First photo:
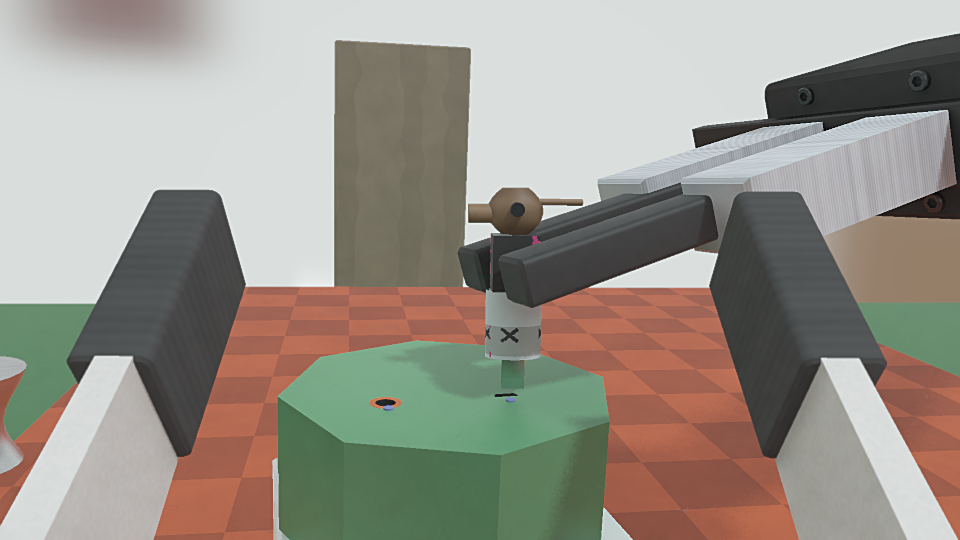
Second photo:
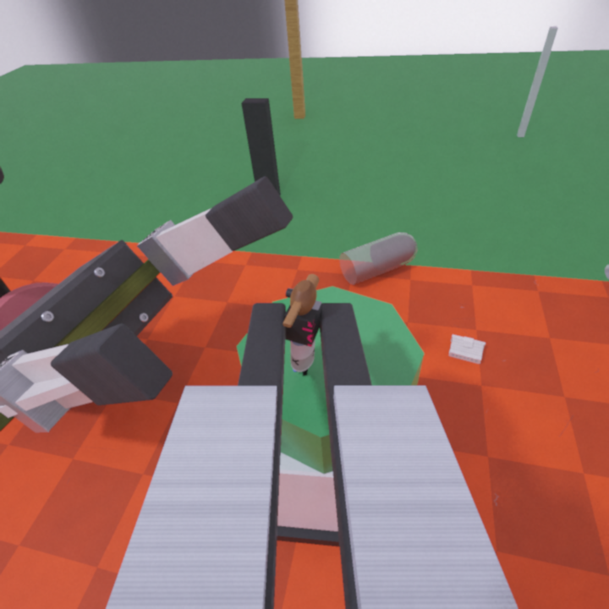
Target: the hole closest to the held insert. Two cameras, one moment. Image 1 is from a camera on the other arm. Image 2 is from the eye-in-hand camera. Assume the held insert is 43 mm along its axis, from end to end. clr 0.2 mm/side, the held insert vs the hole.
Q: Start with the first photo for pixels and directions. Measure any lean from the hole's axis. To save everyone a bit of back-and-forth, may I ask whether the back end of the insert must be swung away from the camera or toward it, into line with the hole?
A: Toward

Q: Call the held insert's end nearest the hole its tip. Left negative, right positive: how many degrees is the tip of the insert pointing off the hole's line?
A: 2°

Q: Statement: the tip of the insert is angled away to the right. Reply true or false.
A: true

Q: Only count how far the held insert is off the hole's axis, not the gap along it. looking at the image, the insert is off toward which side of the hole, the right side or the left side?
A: the right side

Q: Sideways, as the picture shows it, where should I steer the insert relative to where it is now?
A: Further left

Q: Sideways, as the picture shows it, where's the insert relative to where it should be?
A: Too far right
